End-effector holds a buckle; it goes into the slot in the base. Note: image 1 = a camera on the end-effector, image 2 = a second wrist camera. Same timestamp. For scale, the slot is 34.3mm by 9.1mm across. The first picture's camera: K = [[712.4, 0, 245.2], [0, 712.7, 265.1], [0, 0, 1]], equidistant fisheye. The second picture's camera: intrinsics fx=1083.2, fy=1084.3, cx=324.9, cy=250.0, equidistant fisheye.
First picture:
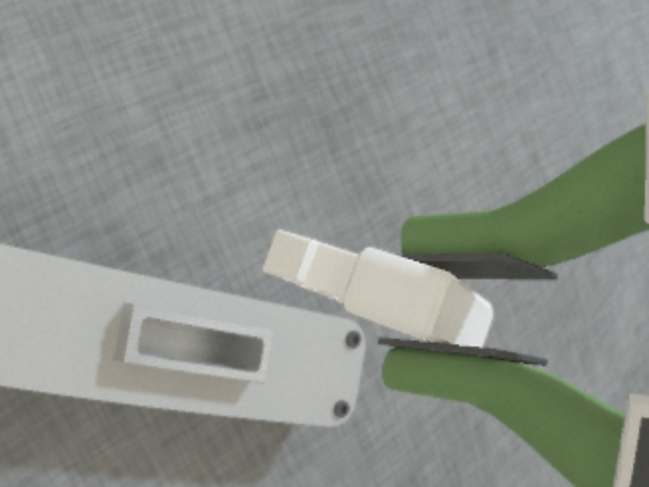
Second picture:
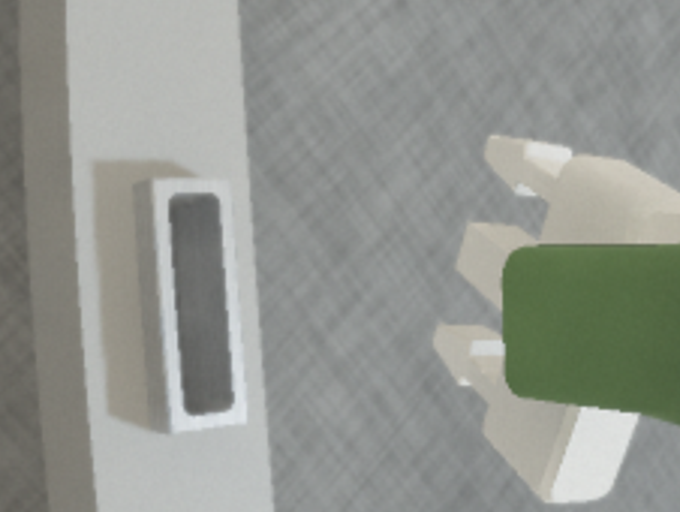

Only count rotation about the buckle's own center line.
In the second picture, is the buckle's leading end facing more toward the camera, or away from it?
Away
